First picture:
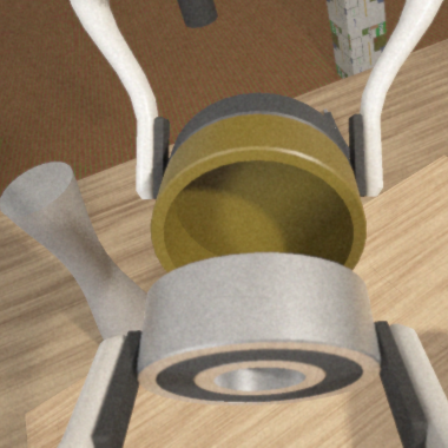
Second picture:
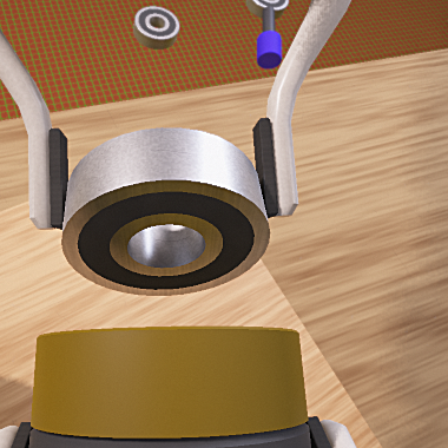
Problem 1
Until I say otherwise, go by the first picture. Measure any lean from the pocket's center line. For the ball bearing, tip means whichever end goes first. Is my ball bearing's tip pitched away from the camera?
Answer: No.

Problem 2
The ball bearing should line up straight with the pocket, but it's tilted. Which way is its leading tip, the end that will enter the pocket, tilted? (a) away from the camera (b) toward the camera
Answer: b

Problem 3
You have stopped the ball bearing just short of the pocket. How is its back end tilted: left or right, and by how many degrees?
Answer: Right, 3°

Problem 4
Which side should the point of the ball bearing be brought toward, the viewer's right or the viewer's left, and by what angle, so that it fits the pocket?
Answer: The viewer's right, 3°

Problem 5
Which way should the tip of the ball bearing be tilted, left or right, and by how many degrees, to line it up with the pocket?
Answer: Right, 3 degrees
